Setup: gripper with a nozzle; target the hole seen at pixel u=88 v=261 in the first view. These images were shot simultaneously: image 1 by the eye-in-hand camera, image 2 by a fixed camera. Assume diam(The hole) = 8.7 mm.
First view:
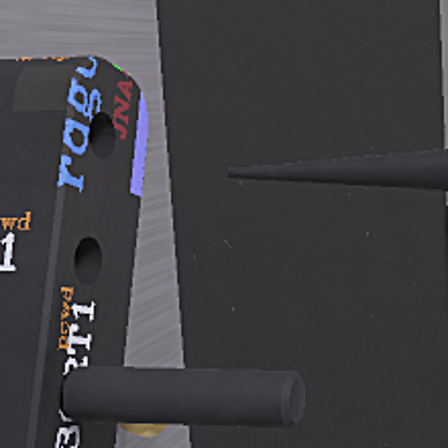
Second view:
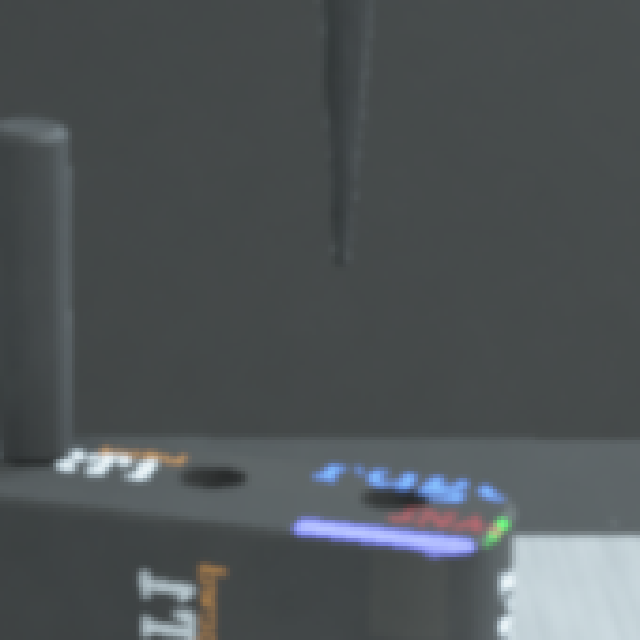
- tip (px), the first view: [229, 173]
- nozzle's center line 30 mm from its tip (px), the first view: [402, 170]
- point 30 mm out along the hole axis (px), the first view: [248, 261]
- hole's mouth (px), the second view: [212, 477]
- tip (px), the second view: [341, 264]
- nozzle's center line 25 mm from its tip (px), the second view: [345, 56]
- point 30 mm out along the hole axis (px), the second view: [213, 233]
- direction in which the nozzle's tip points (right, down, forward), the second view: [-0.03, 0.87, 0.50]
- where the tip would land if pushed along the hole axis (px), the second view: [337, 482]
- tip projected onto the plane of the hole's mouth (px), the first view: [86, 175]
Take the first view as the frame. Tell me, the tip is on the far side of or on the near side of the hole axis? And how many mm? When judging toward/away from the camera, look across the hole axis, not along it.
near side, 0.7 mm
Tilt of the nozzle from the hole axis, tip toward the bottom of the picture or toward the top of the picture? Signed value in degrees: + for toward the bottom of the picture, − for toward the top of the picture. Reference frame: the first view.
0
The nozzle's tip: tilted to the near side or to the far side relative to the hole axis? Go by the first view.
near side
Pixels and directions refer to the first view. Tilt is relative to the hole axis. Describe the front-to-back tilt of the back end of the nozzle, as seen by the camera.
Leaning away from the camera
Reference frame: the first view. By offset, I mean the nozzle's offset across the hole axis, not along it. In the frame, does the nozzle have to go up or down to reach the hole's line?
It has to go down in the frame.
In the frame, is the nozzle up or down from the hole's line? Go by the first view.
It's up from the line in the frame.
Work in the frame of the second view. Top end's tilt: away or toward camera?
toward
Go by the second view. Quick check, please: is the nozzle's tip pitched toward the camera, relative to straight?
No
